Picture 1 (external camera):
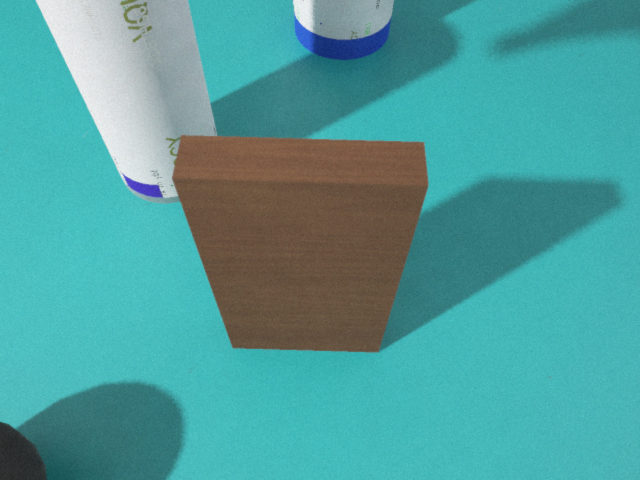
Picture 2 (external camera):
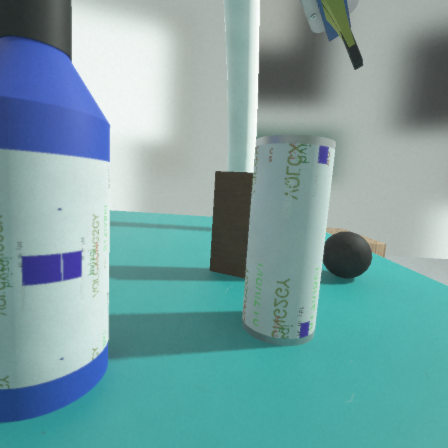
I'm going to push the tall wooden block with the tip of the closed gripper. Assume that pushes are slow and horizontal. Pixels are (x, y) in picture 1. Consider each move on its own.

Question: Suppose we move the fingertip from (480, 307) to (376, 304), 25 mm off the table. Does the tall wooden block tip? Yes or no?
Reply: No

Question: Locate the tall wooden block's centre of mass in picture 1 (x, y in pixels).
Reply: (304, 271)

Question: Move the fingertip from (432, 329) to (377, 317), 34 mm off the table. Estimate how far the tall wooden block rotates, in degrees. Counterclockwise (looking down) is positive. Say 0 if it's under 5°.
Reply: 0

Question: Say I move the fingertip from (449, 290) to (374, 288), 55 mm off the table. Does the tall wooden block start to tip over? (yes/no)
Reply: no
